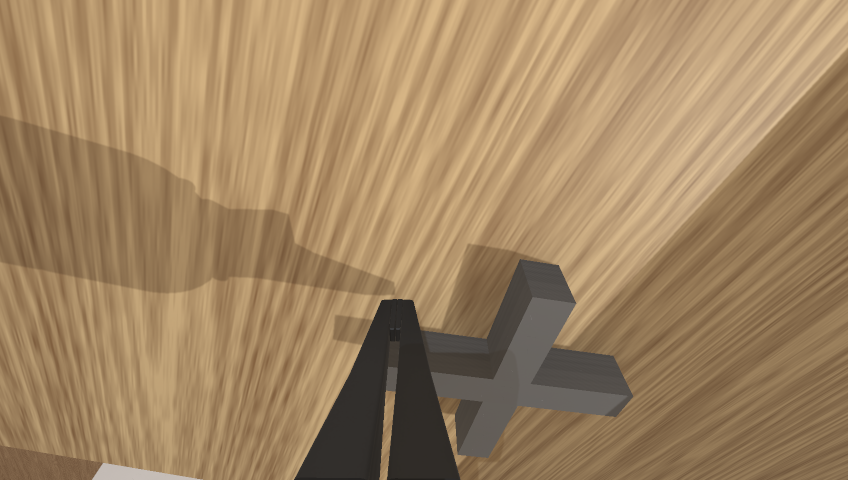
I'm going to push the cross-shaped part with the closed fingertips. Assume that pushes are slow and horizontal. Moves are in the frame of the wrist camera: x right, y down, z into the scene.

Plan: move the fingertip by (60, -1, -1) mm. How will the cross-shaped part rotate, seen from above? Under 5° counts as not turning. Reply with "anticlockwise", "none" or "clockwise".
clockwise
